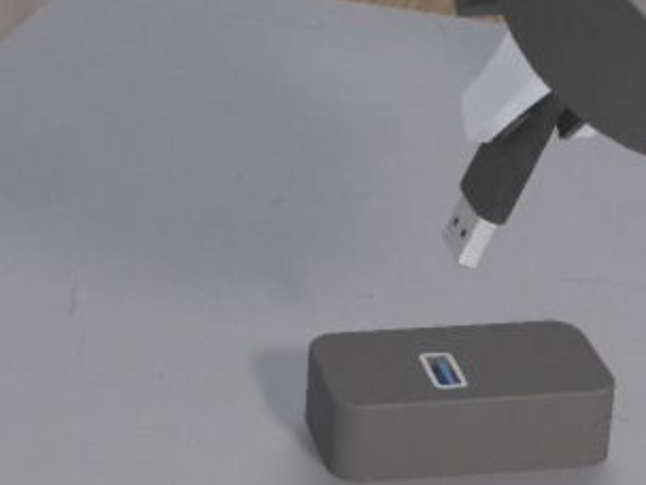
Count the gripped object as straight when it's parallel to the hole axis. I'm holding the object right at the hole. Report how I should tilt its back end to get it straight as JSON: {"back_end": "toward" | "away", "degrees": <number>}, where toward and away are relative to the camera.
{"back_end": "toward", "degrees": 5}
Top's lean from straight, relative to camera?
5° away from the camera.
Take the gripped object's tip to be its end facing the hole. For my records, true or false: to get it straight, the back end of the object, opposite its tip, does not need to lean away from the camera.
True
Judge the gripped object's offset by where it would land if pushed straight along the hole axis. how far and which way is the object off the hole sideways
1.1 mm right
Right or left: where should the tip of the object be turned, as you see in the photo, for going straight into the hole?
right
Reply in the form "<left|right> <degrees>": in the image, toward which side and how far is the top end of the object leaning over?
right 21
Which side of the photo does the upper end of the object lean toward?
The right.
